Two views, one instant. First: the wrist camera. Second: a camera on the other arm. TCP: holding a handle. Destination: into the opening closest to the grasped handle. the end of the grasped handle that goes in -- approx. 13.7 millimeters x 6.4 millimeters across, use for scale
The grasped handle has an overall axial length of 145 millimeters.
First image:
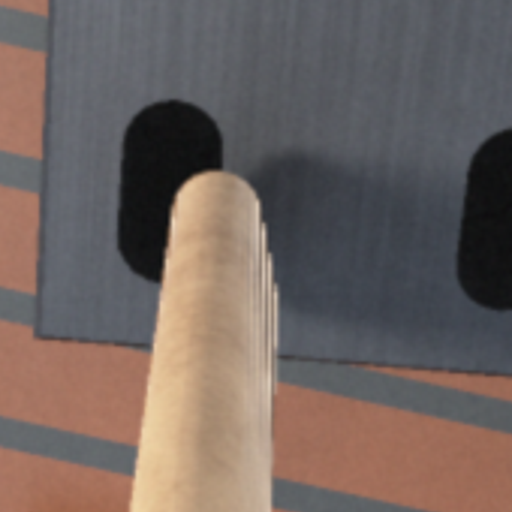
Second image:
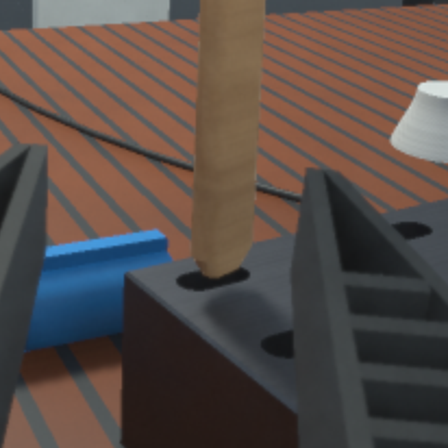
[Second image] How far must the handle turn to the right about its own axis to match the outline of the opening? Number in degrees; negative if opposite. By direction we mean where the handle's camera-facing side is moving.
-15.5

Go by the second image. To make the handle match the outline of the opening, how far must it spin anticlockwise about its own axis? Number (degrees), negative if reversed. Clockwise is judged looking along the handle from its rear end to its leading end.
-15.5

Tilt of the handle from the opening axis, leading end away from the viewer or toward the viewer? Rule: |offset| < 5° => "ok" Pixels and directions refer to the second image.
ok
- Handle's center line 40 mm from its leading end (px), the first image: [208, 472]
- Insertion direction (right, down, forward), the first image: [0.07, -0.47, 0.88]
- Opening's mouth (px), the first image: [169, 193]
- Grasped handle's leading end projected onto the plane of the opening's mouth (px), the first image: [229, 219]

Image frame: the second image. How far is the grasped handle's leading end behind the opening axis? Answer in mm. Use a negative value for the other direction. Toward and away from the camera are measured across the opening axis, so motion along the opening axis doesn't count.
-5

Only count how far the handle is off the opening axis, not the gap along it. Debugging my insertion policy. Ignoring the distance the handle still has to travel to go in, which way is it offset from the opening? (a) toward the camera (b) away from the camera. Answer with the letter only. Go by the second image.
a
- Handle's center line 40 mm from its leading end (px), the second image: [230, 53]
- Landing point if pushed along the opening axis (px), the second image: [219, 289]

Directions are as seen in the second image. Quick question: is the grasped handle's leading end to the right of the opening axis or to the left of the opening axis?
Right
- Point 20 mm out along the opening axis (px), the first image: [154, 291]
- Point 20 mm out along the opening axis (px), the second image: [217, 176]
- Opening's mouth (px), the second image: [213, 277]
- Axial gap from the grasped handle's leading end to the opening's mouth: 4 mm
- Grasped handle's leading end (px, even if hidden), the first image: [227, 238]
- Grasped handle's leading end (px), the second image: [220, 269]
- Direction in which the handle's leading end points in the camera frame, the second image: [-0.03, 0.97, 0.25]

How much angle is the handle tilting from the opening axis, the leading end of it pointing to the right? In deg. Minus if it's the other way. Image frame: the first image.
0.0
